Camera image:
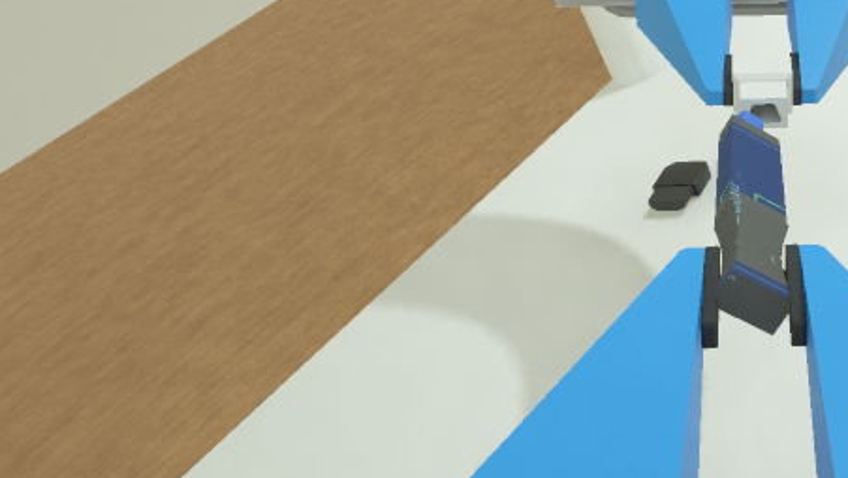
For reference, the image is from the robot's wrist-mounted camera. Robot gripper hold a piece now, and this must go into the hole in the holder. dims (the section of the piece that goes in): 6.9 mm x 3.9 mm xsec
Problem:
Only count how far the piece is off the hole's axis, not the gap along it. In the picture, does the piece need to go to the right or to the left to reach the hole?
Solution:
It needs to go to the right.
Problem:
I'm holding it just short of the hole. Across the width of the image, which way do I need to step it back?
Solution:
To the right.
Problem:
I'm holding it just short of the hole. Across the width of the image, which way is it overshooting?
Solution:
To the left.
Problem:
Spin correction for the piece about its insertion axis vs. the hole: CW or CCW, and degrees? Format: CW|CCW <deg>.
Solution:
CCW 32
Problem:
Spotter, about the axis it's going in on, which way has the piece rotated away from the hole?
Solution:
Clockwise
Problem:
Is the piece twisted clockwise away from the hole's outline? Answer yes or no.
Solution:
Yes
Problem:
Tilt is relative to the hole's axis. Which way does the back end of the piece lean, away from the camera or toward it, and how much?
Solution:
Toward the camera, 3 degrees.
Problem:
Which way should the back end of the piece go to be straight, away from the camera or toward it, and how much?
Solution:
Away from the camera, 3 degrees.
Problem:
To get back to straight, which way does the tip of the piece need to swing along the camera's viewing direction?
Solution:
Toward the camera
